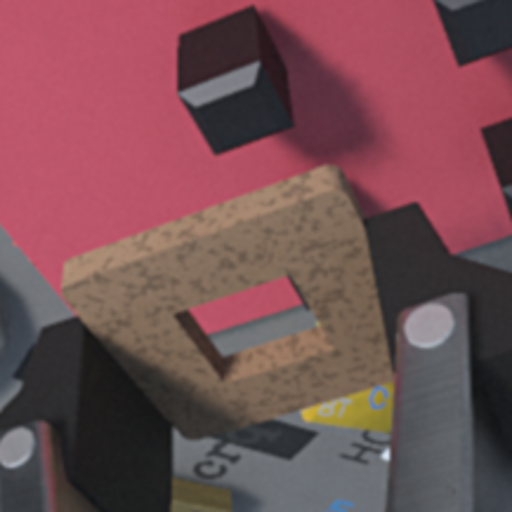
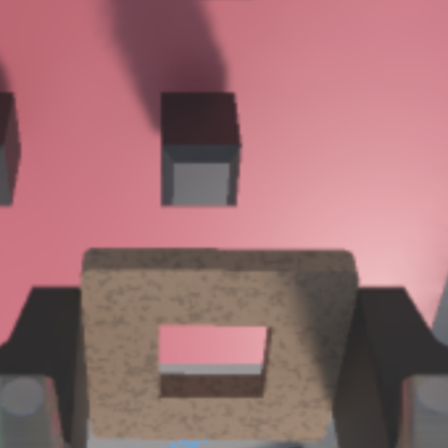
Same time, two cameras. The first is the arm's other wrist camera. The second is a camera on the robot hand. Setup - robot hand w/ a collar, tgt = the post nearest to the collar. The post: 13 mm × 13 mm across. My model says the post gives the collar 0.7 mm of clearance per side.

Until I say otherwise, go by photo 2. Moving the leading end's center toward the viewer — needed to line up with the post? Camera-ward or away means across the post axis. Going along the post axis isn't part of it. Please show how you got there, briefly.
Photo 2: leading end at (212, 339), post at (200, 184)
Photo 1: leading end at (253, 305), post at (237, 118)
Let g be the gap along the axis, d the offset away from photo 2's camera, and s the offset to the right in photo 2
s ≈ 0.1 mm
In photo 2 it looks 21.0 mm out along the axis: 0.62 g + 0.78 d = 21.0
In photo 1 it looks 22.3 mm out along the axis: 0.6 g - 0.72 d + 0.36 s = 22.3
Solving: g = 35.5 mm, d = -1.3 mm
Answer: no
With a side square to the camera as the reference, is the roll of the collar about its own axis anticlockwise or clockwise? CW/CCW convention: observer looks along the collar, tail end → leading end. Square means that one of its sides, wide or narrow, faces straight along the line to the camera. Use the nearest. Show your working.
Across its leading end, its midline runs from (88, 338) to (336, 340)
Square to the camera, that would run from (89, 345) to (337, 333)
So it's rolled about 5° clockwise
Answer: clockwise
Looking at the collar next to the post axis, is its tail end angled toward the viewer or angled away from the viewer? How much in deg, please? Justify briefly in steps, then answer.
If it were straight, the collar would be seen about 48° from end-on
It's seen about 48° from end-on
Its tail end leans 48 - 48 = 0°
Answer: 0°
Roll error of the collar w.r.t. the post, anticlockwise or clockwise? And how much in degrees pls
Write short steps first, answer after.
Across its leading end, its midline runs from (88, 338) to (336, 340)
Matched to the post, that would run from (88, 338) to (336, 340)
So it's rolled about 0°
Answer: 0°
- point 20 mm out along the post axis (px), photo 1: (243, 211)
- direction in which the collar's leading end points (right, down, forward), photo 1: [-0.02, -0.68, 0.73]
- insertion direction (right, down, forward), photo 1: [0.00, -0.68, 0.73]
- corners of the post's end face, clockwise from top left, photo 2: (174, 162), (229, 162), (226, 205), (173, 205)
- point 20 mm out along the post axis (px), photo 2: (206, 268)
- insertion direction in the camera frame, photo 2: [0.00, -0.68, 0.73]
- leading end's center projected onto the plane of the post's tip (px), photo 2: (201, 178)
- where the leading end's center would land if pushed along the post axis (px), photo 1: (241, 125)
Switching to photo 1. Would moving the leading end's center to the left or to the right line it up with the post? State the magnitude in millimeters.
0.5 mm left
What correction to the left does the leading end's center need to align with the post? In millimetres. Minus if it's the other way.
0.5
